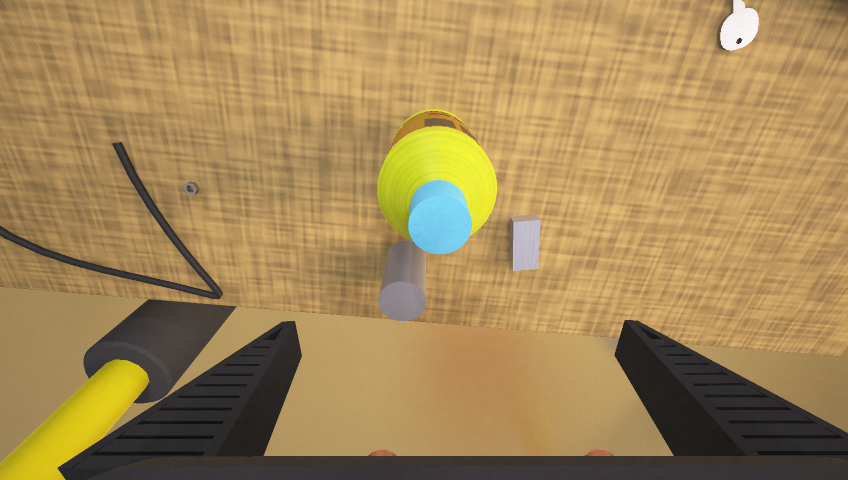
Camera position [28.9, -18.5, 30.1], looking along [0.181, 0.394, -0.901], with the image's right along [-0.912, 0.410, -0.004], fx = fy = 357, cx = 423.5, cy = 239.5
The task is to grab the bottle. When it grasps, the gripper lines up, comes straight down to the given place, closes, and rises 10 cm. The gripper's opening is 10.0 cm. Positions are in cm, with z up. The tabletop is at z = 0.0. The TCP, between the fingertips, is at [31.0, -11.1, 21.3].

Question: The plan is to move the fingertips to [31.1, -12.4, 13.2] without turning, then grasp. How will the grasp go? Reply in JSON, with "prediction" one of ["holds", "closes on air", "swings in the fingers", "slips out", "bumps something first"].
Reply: {"prediction": "holds"}

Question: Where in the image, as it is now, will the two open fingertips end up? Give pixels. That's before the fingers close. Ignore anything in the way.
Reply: [335, 210] and [534, 209]

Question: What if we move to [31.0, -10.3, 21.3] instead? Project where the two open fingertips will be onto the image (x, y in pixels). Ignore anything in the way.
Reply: [312, 357] and [624, 356]

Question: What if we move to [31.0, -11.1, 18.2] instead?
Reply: [324, 283] and [579, 282]

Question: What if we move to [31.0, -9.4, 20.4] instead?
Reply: [334, 355] and [615, 354]

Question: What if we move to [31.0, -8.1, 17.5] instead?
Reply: [363, 328] and [590, 328]
